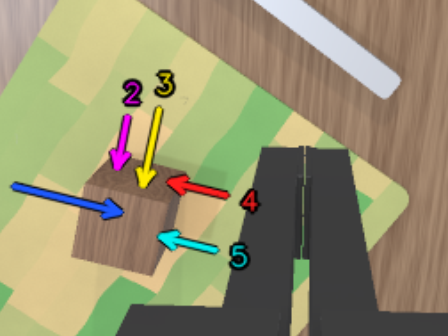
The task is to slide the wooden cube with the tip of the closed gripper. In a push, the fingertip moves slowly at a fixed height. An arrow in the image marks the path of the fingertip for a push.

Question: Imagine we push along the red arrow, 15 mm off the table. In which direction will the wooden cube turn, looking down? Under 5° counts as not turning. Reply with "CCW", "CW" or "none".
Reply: CCW
